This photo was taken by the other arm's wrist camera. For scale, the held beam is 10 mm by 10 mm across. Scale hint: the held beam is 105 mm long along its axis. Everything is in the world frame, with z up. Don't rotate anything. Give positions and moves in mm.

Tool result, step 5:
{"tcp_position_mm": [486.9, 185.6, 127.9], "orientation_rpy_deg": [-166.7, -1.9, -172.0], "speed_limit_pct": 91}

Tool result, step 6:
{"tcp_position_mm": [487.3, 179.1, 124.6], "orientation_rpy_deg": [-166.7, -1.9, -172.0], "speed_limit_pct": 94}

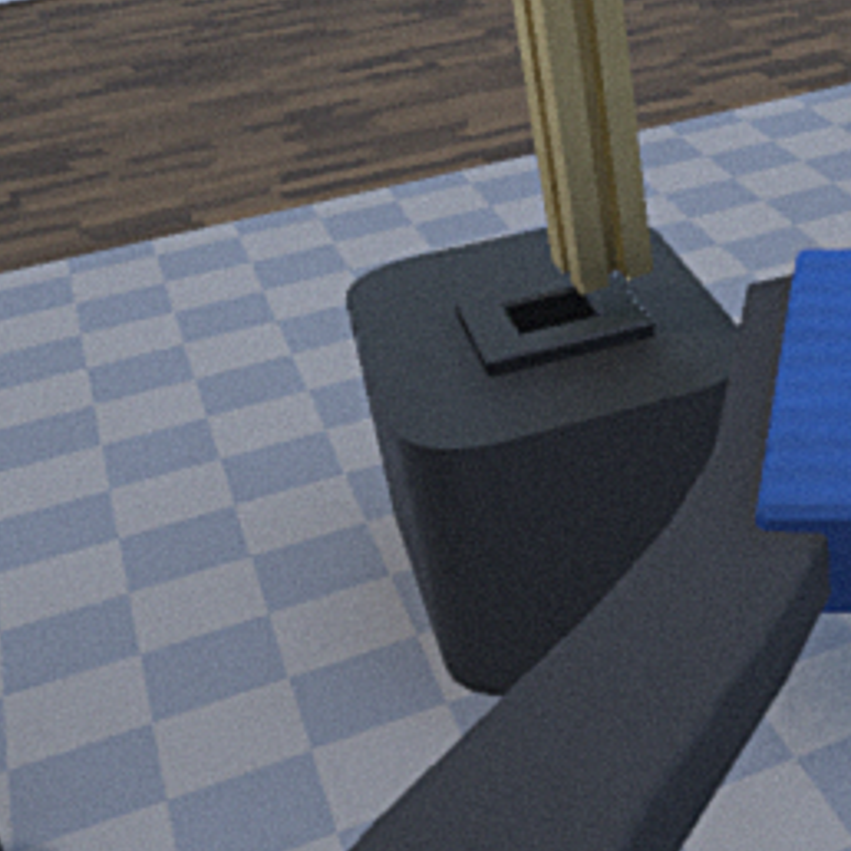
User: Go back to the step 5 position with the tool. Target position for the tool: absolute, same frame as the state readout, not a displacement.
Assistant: [486.9, 185.6, 127.9]
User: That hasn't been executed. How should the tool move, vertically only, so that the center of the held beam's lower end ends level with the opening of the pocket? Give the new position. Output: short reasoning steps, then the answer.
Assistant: Now at [487.3, 179.1, 124.6]
Move by [0.0, 0.0, -4.2]
x: 487.3 + 0.0 = 487.3
y: 179.1 + 0.0 = 179.1
z: 124.6 - 4.2 = 120.4
Answer: [487.3, 179.1, 120.4]
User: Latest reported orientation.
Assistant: [-166.7, -1.9, -172.0]
